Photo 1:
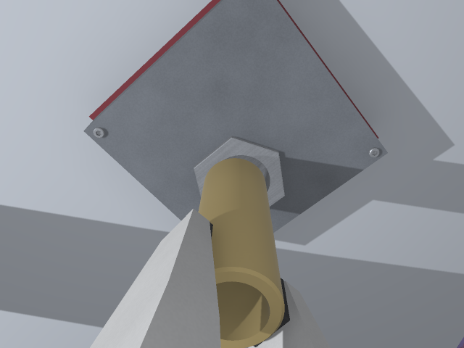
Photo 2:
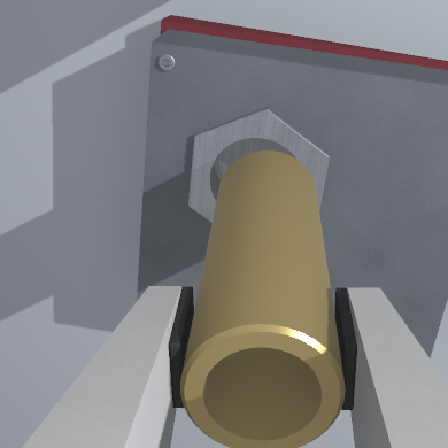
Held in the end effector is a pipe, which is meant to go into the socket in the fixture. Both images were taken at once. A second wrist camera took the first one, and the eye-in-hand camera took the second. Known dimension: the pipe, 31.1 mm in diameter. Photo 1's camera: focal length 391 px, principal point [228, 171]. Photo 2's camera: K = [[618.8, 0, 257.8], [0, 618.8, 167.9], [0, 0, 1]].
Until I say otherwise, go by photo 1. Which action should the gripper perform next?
Tilt the pipe's rear end 2.8° right and 3.3° away from the camera, pivoting on its tip. Shift the pipe 0.30 cm right and 0.33 cm away from the camera. Then push it straight in.
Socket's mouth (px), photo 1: [240, 182]
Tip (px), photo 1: [234, 187]
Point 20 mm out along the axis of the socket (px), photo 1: [242, 201]
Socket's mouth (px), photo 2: [256, 182]
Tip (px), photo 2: [267, 196]
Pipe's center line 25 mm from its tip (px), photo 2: [266, 234]
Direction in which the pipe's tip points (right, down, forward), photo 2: [0.02, -0.39, 0.92]
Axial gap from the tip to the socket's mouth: 1.05 cm
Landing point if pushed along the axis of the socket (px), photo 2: [270, 182]
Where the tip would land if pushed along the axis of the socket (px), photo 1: [233, 177]
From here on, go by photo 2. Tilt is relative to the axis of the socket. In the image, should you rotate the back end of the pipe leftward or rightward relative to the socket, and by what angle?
Leftward, 4.2°
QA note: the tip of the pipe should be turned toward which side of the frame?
Right
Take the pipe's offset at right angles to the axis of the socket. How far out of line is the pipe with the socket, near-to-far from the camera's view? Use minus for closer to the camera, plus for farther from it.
-1.0 mm
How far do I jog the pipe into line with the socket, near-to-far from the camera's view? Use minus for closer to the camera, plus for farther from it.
+1.0 mm
